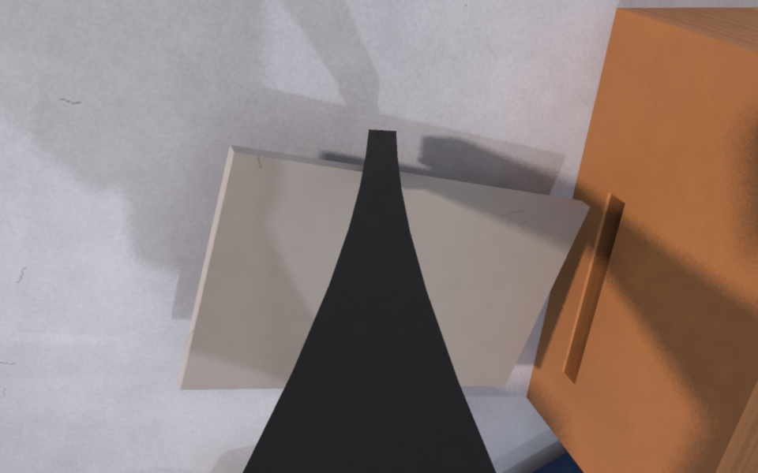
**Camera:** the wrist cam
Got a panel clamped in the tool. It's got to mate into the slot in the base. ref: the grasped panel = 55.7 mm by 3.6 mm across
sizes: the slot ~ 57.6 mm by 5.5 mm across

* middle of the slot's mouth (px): [590, 296]
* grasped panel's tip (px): [541, 298]
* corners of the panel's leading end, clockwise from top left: [581, 200], [590, 207], [505, 385], [499, 377]
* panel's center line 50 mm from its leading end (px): [372, 287]
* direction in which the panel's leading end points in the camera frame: [0.88, 0.09, 0.46]
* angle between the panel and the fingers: 69°
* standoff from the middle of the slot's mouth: 13.2 mm
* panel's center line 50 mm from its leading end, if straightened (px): [361, 328]
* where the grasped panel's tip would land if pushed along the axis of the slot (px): [583, 291]
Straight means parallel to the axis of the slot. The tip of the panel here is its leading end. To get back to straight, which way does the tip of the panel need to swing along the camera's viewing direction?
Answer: Toward the camera
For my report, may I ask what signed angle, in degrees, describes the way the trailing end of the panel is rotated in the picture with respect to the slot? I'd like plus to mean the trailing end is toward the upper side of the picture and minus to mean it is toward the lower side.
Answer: +10°
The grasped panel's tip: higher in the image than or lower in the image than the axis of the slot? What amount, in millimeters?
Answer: higher, 1.6 mm
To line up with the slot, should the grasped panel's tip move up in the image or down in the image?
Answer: down
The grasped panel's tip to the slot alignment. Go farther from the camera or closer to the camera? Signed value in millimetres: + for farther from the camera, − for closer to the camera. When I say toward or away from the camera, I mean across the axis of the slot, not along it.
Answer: -2.2
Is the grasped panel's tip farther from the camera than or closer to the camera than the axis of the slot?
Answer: farther
